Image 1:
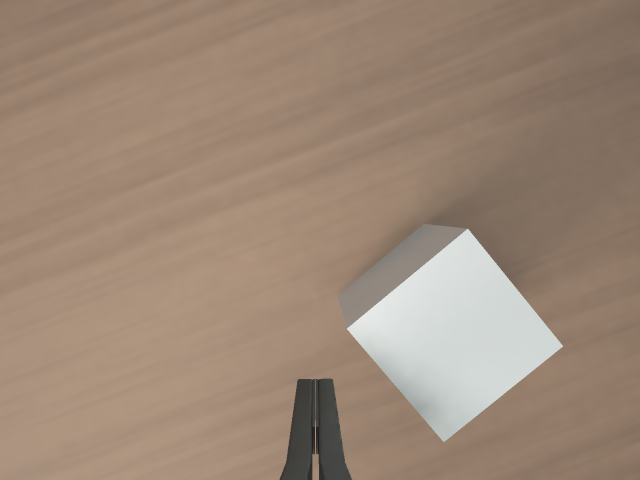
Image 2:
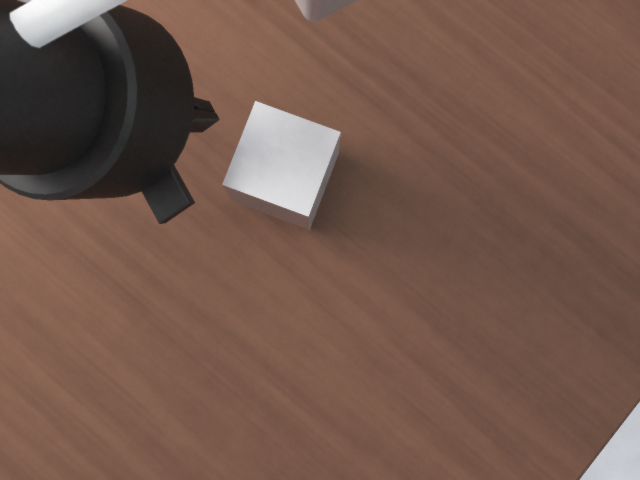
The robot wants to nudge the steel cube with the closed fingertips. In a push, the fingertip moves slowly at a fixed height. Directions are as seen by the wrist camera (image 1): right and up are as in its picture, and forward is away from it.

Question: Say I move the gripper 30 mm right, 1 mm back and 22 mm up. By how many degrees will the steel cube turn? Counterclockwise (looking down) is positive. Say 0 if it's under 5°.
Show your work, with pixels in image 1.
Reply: The push goes from [315, 392] to [403, 329].
In image 1, it goes mostly right.
The center of mass is at [432, 316]. Projected to the push's height, it's at [441, 324].
The push's line passes above the center of mass.
Pushing right, above the center of mass, turns it clockwise.
Answer: -15
